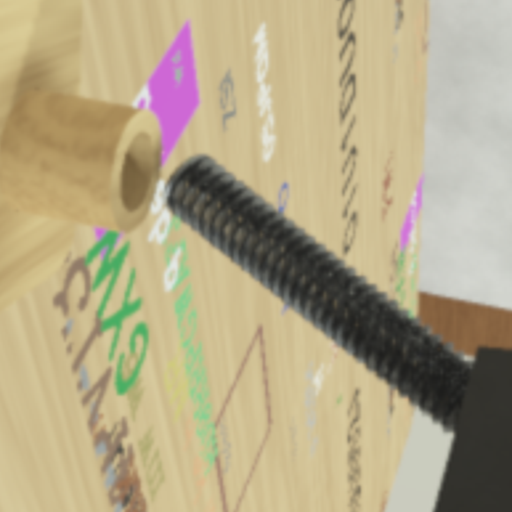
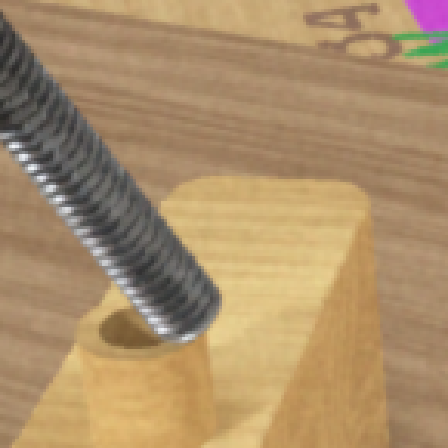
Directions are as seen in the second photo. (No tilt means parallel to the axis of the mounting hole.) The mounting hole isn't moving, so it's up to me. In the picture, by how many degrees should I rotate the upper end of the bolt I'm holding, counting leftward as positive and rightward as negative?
-25°

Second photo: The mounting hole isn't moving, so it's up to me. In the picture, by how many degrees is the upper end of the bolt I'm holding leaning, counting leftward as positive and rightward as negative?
25°

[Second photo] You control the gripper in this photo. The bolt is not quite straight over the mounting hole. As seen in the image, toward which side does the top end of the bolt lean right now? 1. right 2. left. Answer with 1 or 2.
2

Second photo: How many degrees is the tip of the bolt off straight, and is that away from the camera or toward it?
12°, away from the camera

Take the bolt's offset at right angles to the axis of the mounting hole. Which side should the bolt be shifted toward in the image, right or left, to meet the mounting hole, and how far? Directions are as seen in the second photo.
Left, 5.2 mm

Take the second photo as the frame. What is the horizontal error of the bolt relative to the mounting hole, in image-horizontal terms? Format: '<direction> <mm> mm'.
right 5.2 mm

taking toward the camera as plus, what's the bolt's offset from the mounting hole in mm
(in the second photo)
+4.4 mm

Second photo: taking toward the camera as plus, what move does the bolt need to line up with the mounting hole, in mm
-4.4 mm
